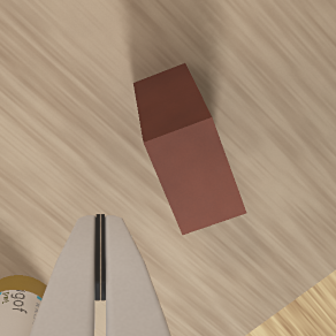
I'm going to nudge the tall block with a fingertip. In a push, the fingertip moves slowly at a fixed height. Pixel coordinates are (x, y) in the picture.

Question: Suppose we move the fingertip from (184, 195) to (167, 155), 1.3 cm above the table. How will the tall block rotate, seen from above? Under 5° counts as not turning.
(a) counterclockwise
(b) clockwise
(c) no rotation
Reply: b
